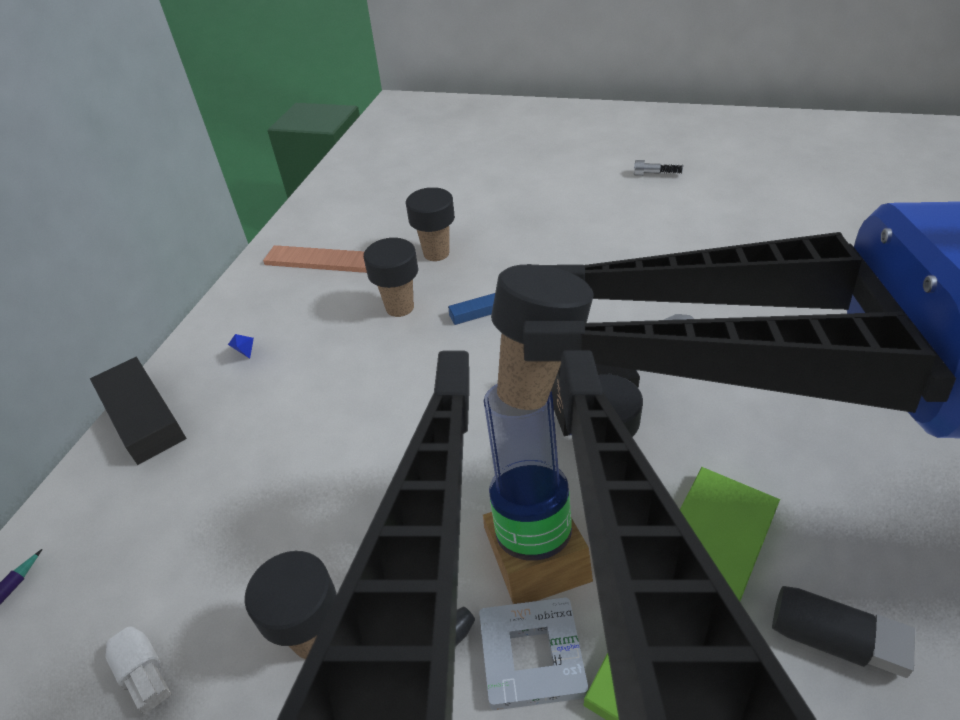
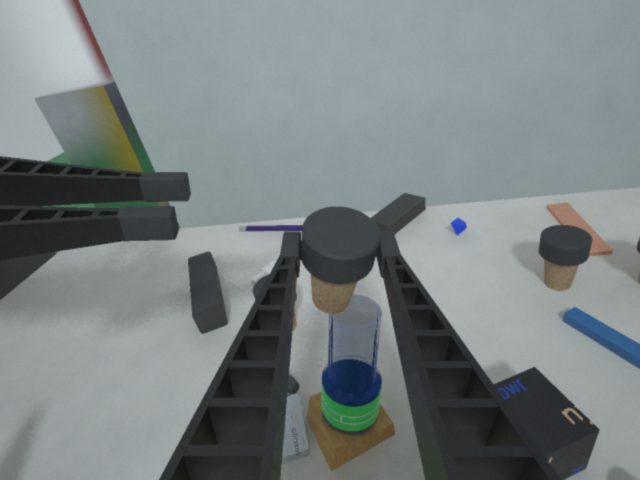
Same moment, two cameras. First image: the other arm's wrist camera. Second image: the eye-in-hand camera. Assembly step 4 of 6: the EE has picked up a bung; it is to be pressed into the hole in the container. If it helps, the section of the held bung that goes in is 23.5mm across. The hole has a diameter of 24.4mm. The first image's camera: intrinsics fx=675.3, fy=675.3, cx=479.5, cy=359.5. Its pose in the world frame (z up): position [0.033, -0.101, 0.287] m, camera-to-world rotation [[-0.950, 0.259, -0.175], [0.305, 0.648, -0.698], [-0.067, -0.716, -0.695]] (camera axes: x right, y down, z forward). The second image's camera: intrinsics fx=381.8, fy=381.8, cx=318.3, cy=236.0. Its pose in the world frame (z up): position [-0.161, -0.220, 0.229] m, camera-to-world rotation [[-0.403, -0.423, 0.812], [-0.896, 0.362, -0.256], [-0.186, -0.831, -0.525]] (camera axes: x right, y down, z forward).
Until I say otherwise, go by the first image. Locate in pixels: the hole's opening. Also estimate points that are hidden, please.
(517, 397)

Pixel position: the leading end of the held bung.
(522, 395)

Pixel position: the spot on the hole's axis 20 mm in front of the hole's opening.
(512, 354)

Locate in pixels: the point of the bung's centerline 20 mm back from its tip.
(532, 348)

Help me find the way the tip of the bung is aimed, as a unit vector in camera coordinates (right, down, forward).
[-0.15, 0.85, 0.50]

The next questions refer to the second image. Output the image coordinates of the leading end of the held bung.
(330, 298)

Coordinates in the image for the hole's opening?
(354, 309)

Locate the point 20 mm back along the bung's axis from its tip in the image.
(335, 271)

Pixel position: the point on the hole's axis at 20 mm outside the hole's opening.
(356, 277)

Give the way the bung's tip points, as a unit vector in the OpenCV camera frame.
[-0.07, 0.73, 0.68]

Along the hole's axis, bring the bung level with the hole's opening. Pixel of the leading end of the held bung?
(330, 314)

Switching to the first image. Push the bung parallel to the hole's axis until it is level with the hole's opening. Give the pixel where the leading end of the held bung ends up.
(524, 416)

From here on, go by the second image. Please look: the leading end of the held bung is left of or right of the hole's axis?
left

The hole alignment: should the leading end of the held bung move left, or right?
right

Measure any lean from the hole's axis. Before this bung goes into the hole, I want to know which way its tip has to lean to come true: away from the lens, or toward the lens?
Toward the lens

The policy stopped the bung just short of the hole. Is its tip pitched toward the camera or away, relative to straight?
Its tip is pitched away from the camera.

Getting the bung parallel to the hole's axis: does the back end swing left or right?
left

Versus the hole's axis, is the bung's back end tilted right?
yes

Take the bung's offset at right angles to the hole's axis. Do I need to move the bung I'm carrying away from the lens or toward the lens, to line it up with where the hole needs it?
I need to move it away from the lens.

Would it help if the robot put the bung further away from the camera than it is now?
Yes
